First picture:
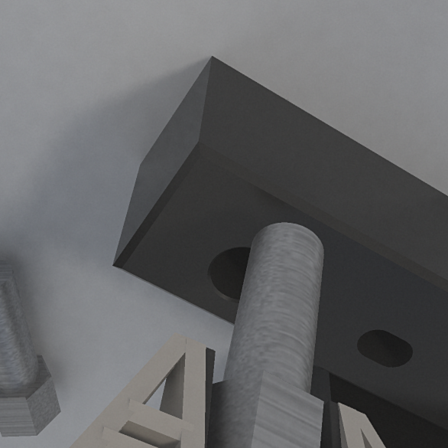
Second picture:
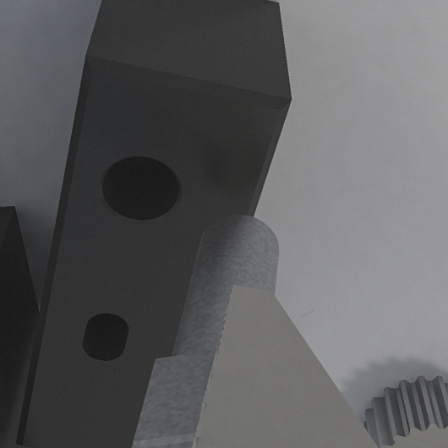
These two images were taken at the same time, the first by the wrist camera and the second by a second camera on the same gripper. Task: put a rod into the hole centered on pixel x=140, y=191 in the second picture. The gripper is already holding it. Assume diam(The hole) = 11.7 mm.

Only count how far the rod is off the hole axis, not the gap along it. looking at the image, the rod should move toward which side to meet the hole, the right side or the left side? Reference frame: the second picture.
the left side
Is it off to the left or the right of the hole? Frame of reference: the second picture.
right
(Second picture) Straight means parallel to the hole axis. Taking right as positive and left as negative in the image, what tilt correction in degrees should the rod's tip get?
-6.7°
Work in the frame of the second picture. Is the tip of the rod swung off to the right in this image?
Yes.
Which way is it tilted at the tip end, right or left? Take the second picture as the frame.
right
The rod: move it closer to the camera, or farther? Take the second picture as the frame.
Closer
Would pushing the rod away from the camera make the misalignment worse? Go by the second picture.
Yes
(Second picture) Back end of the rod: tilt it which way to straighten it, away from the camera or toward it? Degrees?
Away from the camera, 4.7°
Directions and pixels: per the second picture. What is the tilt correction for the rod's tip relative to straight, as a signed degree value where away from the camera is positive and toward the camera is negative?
-4.7°
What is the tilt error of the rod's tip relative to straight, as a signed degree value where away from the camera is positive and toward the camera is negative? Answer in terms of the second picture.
+4.7°
